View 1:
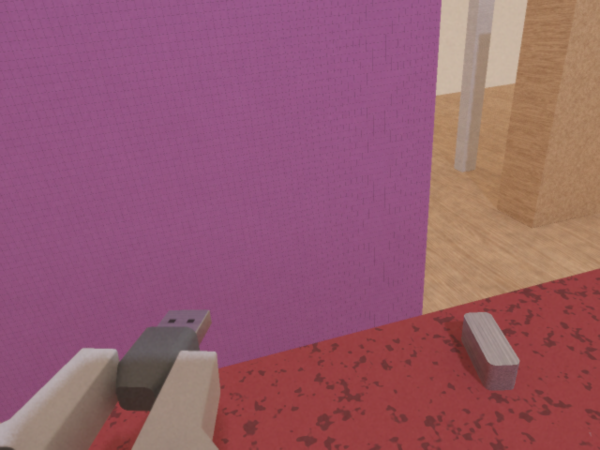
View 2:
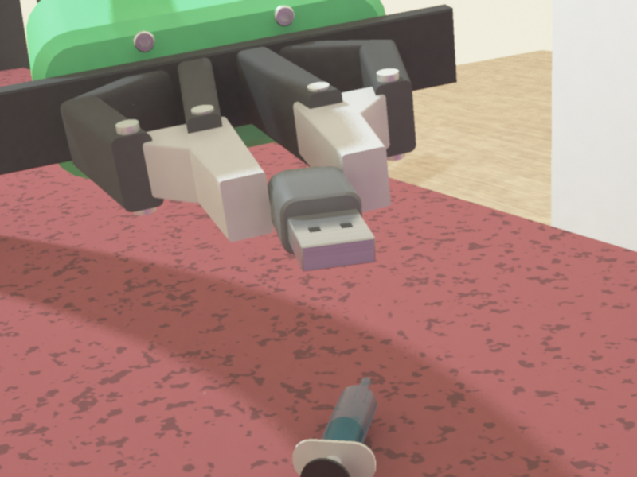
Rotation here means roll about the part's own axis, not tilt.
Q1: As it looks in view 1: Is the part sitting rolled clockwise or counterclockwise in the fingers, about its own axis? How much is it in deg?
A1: Counterclockwise, 4°
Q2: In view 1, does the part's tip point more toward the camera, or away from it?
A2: Away
